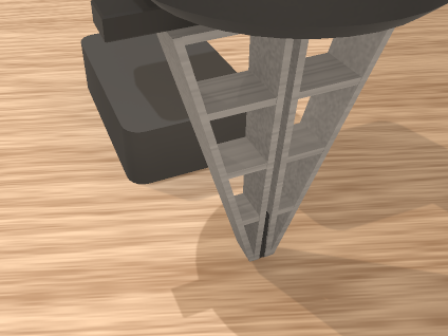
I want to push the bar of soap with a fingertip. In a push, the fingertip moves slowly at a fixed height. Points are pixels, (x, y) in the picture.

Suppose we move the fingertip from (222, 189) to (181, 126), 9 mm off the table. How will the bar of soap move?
It slides along with almost no turn.
